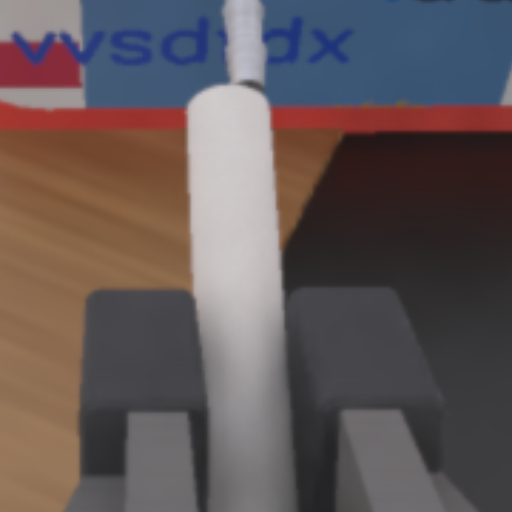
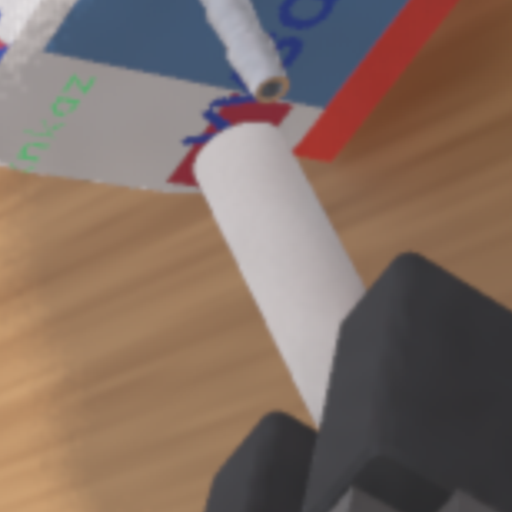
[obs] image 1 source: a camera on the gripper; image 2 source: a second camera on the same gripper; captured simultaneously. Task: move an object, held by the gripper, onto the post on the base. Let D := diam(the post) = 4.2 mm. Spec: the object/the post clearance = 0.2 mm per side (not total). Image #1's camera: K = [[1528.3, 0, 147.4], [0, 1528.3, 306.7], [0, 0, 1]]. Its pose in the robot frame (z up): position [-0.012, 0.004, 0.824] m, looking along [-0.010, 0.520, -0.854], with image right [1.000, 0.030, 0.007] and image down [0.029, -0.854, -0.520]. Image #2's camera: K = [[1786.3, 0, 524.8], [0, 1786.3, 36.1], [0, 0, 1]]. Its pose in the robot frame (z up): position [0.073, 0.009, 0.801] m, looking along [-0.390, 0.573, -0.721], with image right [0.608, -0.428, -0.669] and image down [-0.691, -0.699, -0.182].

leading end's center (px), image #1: (227, 109)
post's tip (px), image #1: (248, 90)
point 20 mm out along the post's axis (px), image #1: (258, 255)
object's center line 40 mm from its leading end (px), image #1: (248, 488)
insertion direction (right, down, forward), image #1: [-0.02, -0.85, 0.52]
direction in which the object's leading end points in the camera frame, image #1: [-0.02, -0.85, 0.52]
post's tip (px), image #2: (272, 89)
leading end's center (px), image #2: (238, 154)
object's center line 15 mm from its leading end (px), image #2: (307, 289)
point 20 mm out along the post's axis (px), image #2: (364, 260)
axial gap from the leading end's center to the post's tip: 6.3 mm
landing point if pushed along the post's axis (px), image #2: (212, 101)
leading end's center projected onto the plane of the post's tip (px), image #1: (225, 58)

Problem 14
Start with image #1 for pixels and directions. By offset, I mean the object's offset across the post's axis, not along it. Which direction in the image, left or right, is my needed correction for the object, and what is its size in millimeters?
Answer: Right, 2.1 mm

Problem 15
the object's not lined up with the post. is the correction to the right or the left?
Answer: to the right

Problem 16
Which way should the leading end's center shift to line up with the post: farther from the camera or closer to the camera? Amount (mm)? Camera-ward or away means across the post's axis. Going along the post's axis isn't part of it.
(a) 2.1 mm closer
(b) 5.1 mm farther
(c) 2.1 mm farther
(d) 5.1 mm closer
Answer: b

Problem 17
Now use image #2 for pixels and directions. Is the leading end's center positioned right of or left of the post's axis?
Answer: left

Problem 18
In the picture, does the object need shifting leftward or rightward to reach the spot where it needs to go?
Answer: It needs shifting rightward.

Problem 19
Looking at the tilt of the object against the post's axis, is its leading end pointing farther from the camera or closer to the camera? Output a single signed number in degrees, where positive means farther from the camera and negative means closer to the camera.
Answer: 0
